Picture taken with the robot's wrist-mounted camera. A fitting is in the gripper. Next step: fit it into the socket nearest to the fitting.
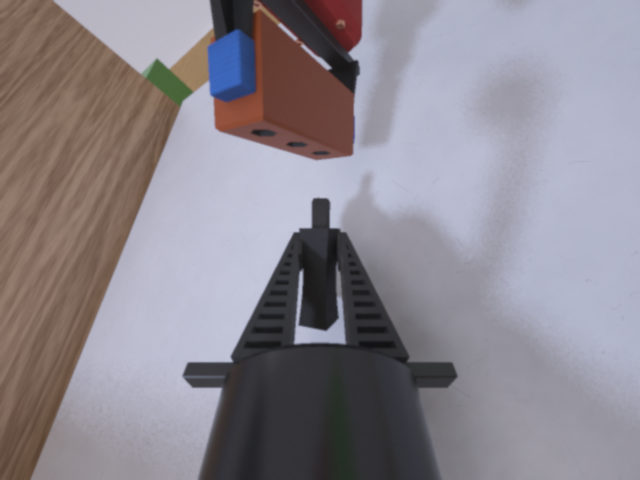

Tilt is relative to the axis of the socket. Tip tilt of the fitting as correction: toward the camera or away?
As correction, the tip should be tilted 3° toward the camera.
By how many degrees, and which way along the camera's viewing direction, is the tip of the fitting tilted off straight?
3° away from the camera
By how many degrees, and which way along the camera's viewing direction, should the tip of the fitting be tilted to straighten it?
3° toward the camera
